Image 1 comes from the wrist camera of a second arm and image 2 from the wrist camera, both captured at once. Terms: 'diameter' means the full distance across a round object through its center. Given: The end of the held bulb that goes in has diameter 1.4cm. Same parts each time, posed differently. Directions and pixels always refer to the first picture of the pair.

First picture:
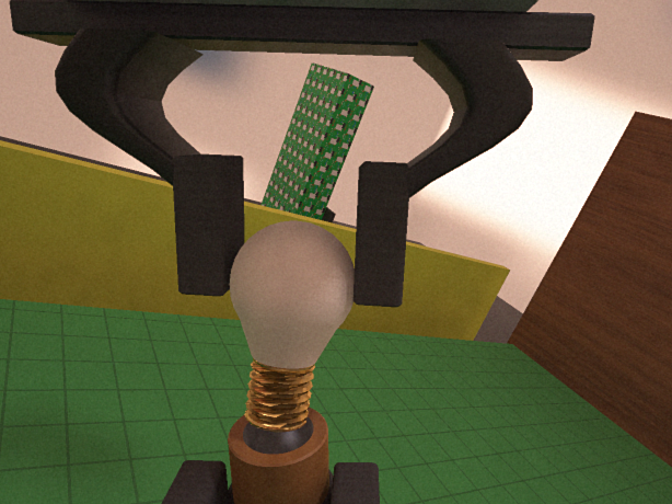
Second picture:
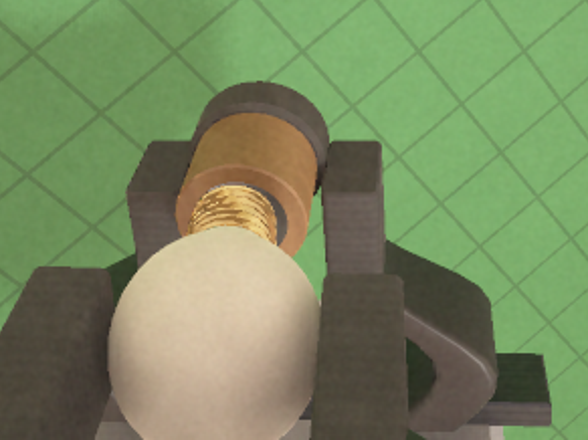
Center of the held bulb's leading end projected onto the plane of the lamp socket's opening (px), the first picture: [276, 426]
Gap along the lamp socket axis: 2.0 mm

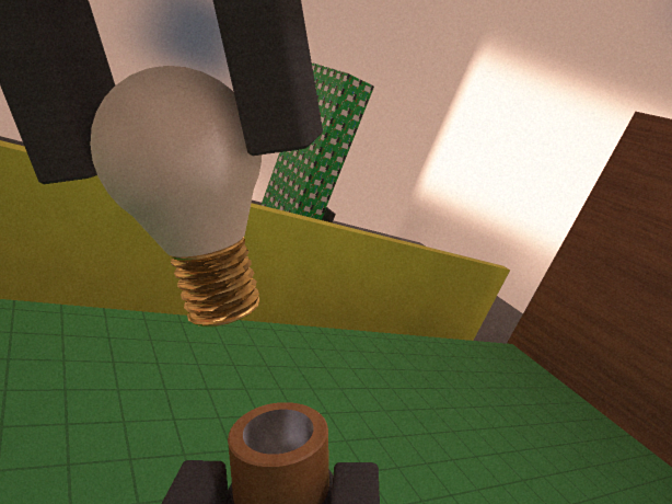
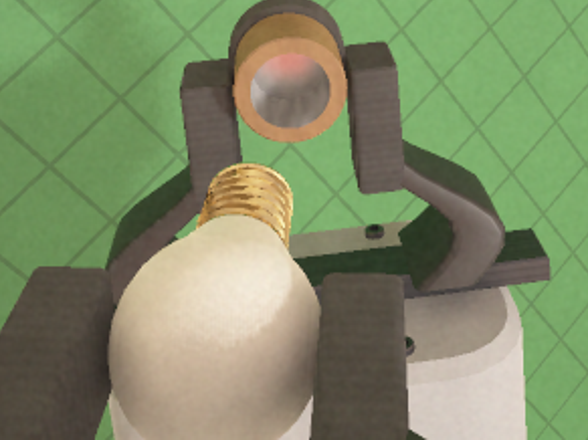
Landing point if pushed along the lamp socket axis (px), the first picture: [237, 442]
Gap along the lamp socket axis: 30.3 mm

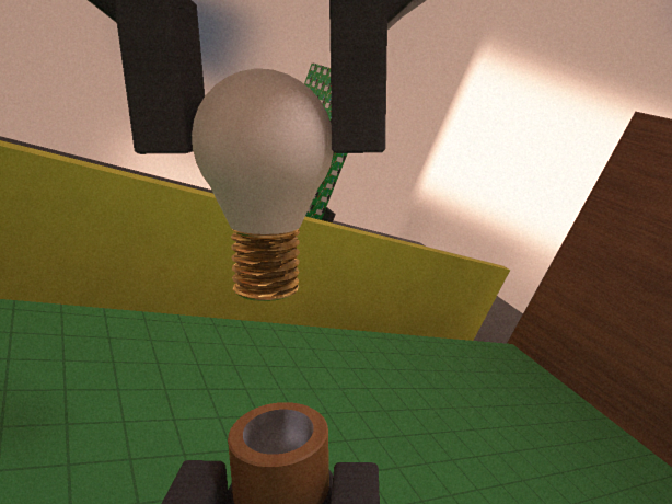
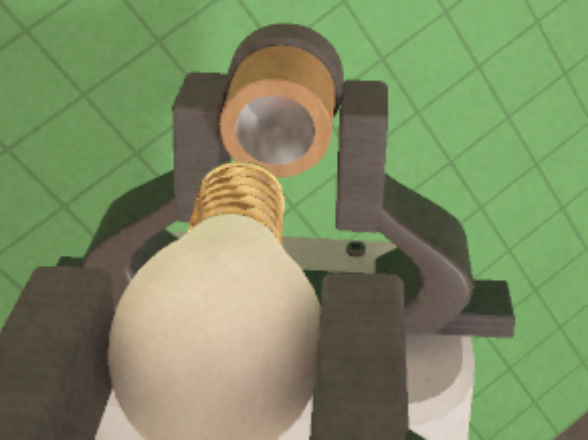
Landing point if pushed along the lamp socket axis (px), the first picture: [273, 412]
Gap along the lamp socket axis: 30.4 mm
